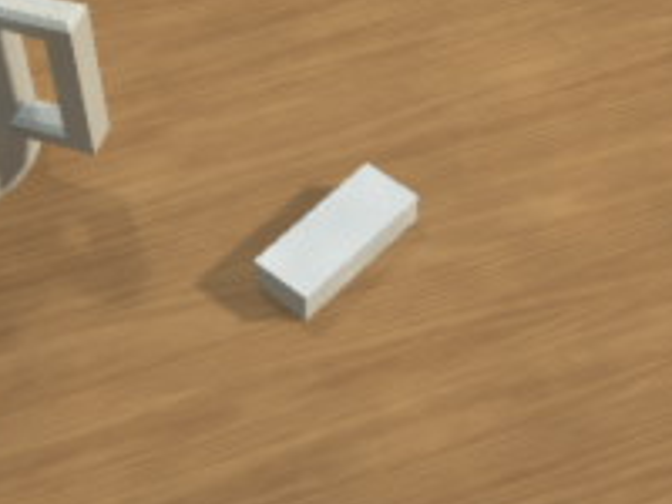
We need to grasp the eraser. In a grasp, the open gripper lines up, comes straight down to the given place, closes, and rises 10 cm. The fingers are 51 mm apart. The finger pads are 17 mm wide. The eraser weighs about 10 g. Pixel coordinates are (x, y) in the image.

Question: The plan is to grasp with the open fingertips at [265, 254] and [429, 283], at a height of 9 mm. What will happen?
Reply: A finger hits the eraser on the way in.
